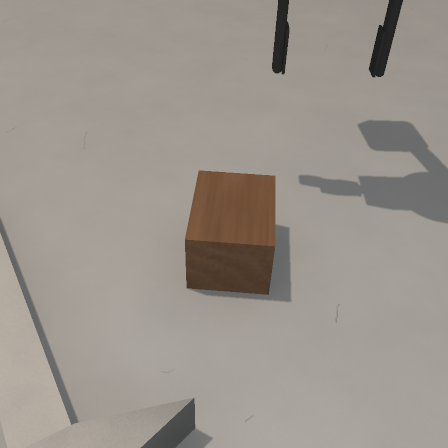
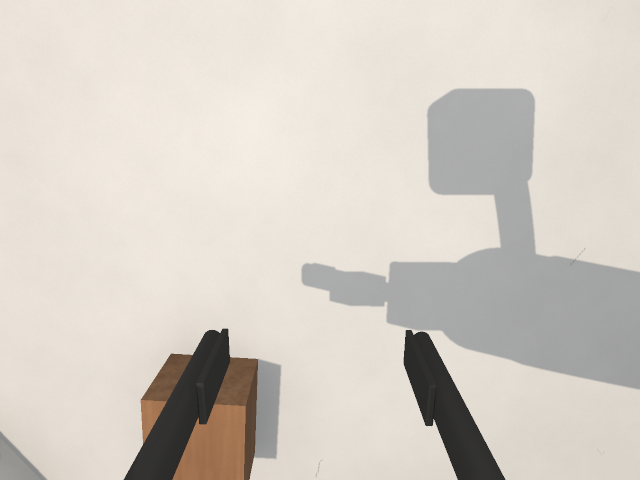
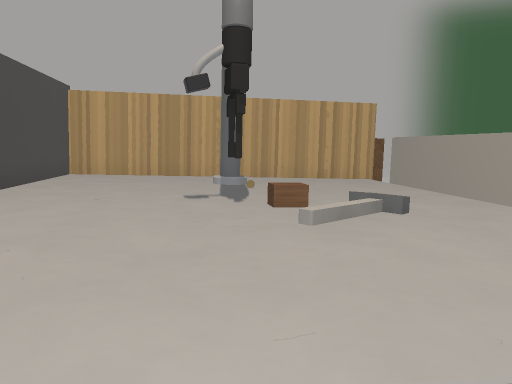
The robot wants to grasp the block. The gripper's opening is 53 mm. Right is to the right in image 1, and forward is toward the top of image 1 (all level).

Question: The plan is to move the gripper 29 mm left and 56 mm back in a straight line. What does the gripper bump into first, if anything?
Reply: Nothing
